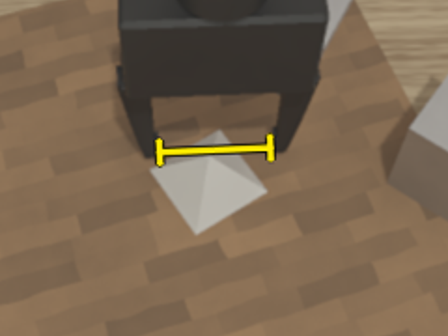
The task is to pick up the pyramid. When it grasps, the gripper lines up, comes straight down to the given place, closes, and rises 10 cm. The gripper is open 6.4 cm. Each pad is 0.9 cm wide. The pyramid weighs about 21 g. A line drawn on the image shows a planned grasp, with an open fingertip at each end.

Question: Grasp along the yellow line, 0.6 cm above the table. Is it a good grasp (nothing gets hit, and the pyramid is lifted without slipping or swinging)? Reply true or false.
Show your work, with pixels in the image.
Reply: Open fingertips: [159, 152] and [270, 147]
Way in: clear.
The fingers overlap it by 1.2 cm from their tips.
They meet a corner or a slope.
That's too steep for friction to hold.
Answer: false
